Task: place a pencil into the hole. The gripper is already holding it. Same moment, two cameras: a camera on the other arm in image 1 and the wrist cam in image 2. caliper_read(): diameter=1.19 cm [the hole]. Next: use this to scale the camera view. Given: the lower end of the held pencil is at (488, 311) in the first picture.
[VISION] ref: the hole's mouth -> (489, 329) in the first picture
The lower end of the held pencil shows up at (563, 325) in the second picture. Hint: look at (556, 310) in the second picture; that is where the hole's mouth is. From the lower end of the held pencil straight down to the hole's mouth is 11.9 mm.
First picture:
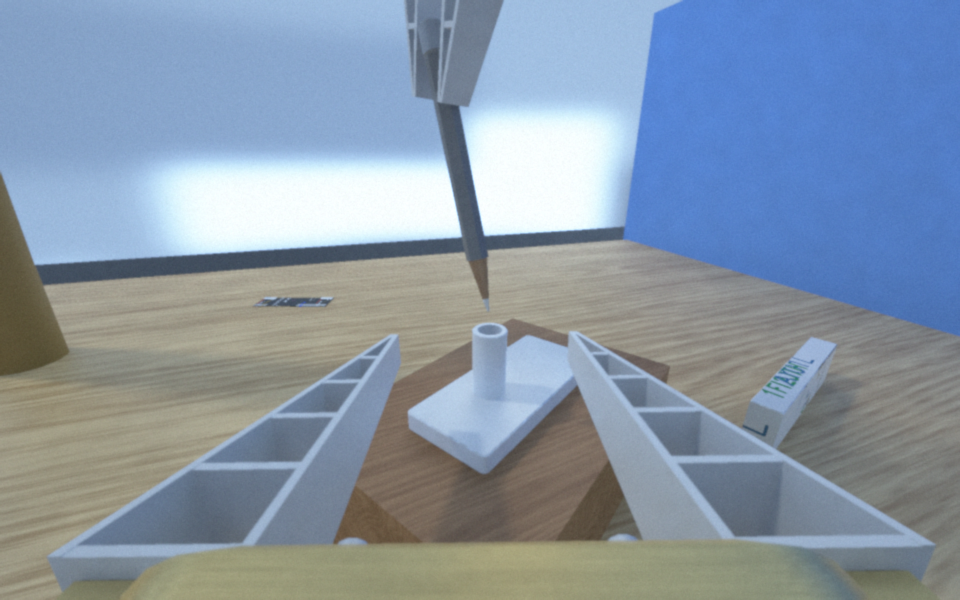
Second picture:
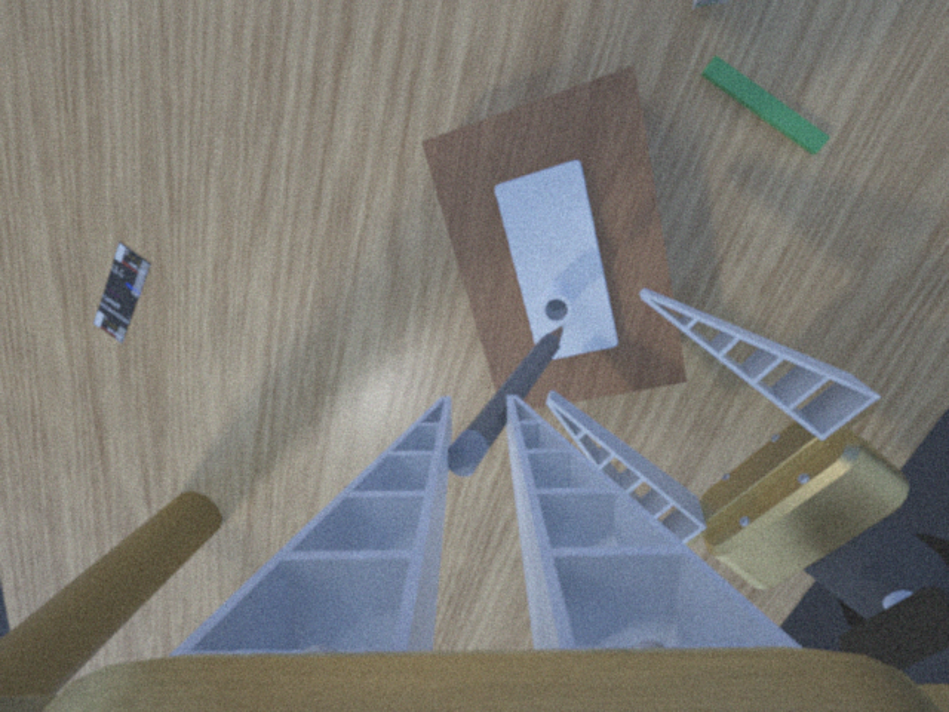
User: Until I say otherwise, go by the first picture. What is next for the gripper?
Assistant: Tilt the pencil's tail end 12 degrees right and 8 degrees toward the camera, pivoting on its leading end. Move the pencil 0.9 mm right and 6.1 mm away from the camera. Then push it straight in.
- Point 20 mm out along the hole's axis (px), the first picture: (490, 290)
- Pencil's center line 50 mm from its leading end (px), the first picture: (465, 199)
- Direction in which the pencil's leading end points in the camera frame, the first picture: [0.20, 0.96, 0.20]
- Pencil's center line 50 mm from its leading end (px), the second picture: (532, 366)
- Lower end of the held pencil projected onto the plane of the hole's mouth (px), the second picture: (564, 318)
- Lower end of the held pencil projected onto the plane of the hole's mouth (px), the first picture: (487, 335)
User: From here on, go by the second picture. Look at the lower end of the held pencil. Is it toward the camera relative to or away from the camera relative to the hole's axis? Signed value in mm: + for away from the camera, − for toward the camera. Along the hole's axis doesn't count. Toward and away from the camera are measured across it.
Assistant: 4.3
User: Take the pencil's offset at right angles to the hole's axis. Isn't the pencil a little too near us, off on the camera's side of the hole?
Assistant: No
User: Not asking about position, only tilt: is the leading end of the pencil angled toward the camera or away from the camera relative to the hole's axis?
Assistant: Toward
